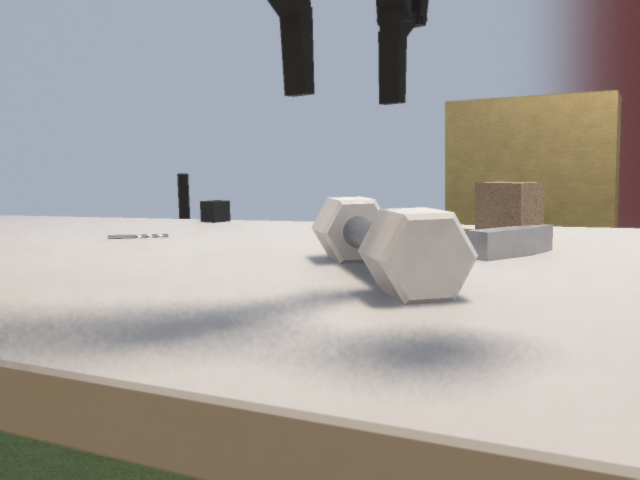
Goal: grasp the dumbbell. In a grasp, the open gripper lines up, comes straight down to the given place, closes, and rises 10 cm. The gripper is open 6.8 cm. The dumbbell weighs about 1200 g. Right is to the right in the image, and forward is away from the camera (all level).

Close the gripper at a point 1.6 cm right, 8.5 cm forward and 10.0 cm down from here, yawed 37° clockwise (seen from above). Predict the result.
It's held firmly, and lifts cleanly.
